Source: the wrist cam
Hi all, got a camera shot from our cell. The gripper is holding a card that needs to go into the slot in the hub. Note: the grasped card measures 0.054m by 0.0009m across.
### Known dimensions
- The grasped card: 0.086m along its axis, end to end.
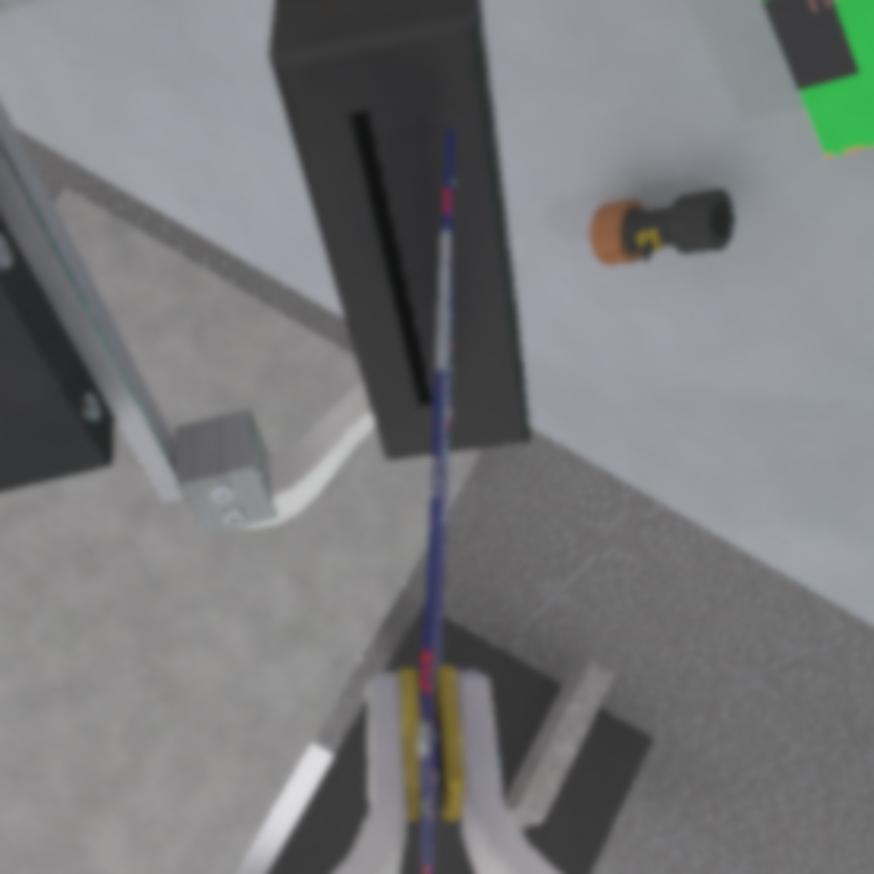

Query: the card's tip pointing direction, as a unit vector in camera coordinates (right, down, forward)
[0.06, -0.87, 0.48]
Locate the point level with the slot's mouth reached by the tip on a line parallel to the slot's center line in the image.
[448, 268]
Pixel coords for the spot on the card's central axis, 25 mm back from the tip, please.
[444, 415]
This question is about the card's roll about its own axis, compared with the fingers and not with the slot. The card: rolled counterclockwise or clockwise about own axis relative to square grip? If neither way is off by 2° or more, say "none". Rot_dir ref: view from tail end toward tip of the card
Counterclockwise
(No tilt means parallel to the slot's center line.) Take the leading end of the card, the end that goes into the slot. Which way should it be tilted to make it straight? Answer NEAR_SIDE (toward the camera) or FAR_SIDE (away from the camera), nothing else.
FAR_SIDE
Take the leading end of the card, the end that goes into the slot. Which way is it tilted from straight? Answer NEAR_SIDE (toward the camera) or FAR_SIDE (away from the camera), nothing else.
NEAR_SIDE
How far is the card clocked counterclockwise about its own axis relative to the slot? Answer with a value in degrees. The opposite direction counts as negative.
-9
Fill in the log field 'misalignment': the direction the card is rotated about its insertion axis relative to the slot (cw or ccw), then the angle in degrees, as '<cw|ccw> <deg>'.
cw 9
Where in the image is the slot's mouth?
[397, 279]
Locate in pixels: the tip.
[449, 285]
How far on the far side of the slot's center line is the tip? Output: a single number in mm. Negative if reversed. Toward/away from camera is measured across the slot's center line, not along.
-1.6
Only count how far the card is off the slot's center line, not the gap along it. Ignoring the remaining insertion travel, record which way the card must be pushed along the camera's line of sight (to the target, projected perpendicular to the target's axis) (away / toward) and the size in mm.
Away, 1.6 mm
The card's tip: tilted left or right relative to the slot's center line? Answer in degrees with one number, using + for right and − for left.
3
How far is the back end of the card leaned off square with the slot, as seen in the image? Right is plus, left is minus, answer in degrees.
-3°
